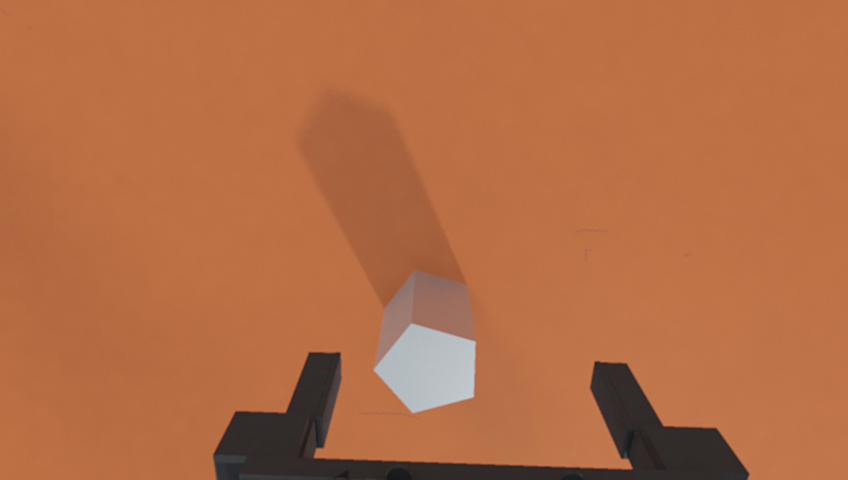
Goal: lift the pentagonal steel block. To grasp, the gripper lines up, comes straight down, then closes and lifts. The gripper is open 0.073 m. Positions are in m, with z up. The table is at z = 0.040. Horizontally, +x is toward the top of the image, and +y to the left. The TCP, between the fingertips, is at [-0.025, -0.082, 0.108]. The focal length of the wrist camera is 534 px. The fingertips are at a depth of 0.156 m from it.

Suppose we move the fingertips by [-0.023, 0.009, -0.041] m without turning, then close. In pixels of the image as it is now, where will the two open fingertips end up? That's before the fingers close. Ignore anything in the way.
[337, 353] and [529, 360]

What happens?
It's held firmly, and lifts cleanly.
